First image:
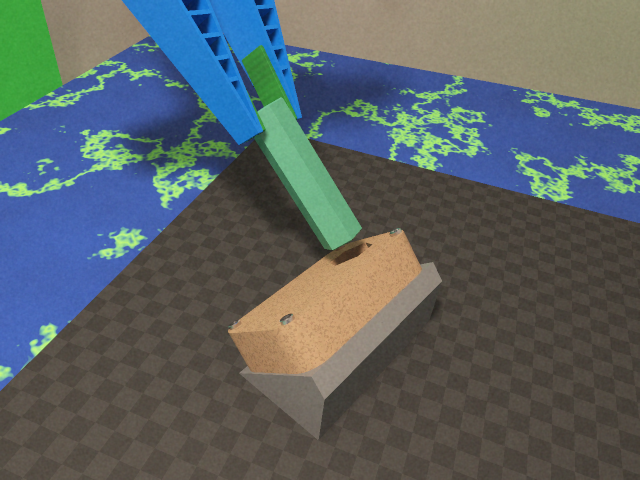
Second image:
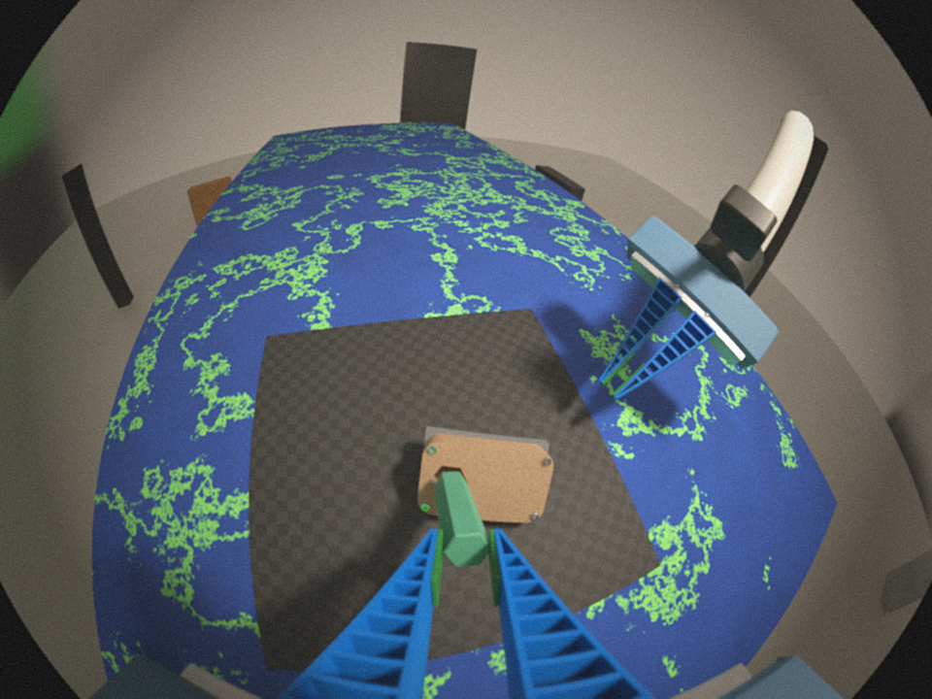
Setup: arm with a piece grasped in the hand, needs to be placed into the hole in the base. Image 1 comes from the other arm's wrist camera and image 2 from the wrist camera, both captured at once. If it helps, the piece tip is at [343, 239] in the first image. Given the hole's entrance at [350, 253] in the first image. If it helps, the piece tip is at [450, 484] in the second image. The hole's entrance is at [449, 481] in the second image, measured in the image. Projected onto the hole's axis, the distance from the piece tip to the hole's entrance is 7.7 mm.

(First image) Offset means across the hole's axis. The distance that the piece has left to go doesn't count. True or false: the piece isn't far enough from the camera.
True
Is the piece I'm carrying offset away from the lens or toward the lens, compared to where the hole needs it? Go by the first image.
It's offset toward the lens.
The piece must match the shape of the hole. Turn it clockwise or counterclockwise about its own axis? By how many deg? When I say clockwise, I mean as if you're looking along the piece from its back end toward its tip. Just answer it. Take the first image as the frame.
8° clockwise
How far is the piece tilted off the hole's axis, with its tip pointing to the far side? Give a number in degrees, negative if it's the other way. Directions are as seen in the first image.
4
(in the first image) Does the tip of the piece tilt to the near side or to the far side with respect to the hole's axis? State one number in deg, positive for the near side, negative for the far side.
-4
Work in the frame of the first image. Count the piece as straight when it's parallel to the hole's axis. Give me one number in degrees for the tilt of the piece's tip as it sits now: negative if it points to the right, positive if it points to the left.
-4°
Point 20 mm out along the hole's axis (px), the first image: [331, 215]
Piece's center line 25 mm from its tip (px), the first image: [315, 193]
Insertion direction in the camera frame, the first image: [0.46, 0.87, 0.16]
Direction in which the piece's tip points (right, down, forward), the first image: [0.52, 0.82, 0.23]
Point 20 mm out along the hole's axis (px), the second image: [448, 495]
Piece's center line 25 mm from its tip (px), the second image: [455, 504]
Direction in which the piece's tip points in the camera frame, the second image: [-0.14, -0.02, 0.99]
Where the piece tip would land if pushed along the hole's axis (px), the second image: [450, 479]
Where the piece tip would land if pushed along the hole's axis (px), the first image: [351, 254]
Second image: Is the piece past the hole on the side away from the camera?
No
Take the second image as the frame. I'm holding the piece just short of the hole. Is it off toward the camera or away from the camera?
It's off toward the camera.
